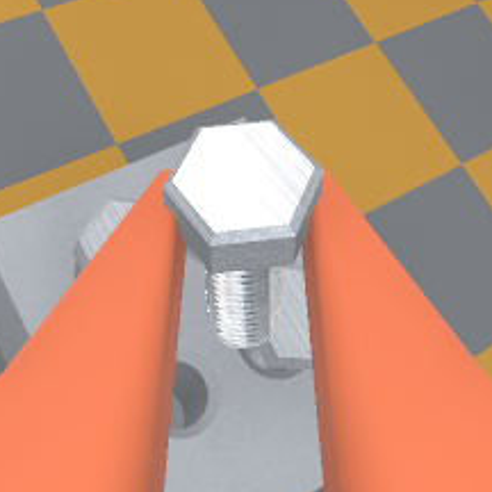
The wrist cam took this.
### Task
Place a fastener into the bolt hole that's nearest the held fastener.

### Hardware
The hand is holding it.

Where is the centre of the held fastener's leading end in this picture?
[244, 315]
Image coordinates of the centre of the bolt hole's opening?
[179, 391]
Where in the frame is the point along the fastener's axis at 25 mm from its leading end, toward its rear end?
[244, 188]
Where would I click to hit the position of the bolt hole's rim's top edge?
[180, 357]
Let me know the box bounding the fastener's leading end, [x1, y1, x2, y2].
[208, 283, 279, 349]
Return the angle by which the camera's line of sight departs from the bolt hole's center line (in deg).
19.5°
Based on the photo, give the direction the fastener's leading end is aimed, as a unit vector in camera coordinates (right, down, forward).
[0.00, 0.67, 0.75]
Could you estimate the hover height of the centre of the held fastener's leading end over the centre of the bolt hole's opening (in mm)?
31 mm
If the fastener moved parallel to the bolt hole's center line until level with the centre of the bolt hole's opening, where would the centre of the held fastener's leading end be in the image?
[177, 389]
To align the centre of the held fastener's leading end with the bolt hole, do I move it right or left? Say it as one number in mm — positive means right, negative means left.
0
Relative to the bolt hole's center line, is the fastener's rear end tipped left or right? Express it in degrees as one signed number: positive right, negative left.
-16.7
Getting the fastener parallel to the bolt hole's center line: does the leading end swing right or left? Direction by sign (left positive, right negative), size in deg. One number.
16.7
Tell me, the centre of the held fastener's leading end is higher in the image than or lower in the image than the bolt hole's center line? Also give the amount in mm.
0 mm
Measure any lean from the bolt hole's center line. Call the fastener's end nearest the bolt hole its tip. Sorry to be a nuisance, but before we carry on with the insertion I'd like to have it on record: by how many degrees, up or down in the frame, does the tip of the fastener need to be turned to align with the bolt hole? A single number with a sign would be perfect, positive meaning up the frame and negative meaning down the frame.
+7.2°
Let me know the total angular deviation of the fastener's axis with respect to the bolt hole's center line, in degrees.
18.3°
